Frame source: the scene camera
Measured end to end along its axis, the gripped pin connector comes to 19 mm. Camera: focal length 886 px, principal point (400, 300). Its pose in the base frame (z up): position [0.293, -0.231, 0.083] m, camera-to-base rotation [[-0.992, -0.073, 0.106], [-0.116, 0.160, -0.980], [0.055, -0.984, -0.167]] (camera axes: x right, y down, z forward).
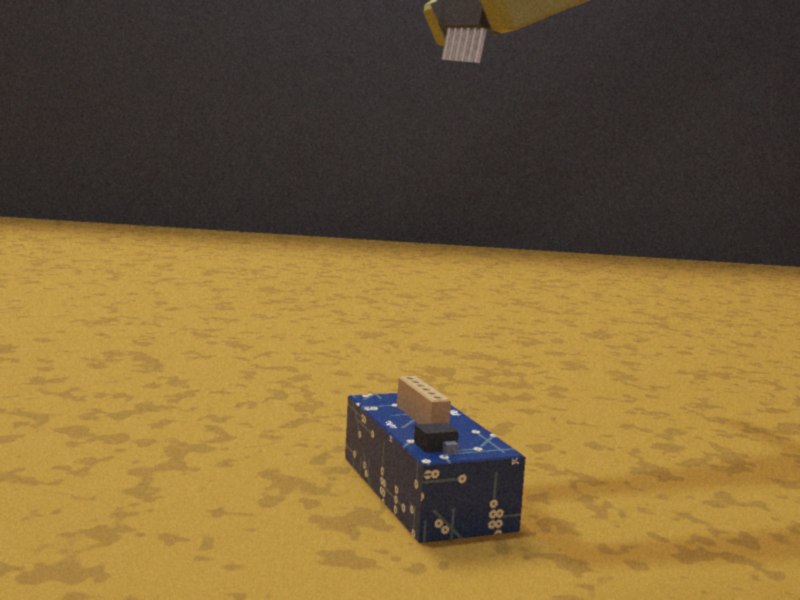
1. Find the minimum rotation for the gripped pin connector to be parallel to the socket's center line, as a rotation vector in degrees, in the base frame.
[2, 8, 0]
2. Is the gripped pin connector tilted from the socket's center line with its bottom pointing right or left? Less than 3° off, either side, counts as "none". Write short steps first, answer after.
Bottom at (459, 61)
10 mm back along its center line: (469, 14)
If it were straight, that would be at (462, 13)
The difference has a component of 6.5 px right
At about 4.61 px/mm, that's 6.5 / 4.61 = 1.4 mm
Its tail end leans asin(1.4 / 10) = 8° that way, so its bottom points left
Answer: left
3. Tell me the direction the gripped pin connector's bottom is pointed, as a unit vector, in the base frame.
[0.14, -0.04, -0.99]
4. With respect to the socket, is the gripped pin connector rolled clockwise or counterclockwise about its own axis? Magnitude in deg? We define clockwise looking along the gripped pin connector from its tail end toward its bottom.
0°
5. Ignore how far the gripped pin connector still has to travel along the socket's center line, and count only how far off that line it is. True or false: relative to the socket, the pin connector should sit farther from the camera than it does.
True
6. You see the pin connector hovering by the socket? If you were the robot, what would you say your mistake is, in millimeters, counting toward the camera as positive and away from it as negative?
+10.5 mm
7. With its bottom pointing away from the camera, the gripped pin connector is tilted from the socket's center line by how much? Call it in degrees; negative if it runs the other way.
3
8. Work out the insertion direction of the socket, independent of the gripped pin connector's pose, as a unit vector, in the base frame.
[0.00, 0.00, -1.00]
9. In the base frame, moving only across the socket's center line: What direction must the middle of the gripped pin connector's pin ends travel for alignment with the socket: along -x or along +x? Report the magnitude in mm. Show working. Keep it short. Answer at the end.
Move right ≈ -3.6 mm, along [-1.00, -0.07, 0.00]
Move farther from the camera ≈ 10.5 mm, along [0.07, -1.00, 0.00]
x: -3.6 × -1.0 + 10.5 × 0.07 = 4.3 mm
Answer: +x, 4.3 mm
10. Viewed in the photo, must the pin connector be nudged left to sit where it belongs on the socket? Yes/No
Yes
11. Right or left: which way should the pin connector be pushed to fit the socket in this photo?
It should be pushed to the left.
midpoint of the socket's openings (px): (423, 387)
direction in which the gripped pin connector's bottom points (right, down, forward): [-0.19, 0.96, 0.22]
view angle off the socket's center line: 75°
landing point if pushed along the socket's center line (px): (438, 400)
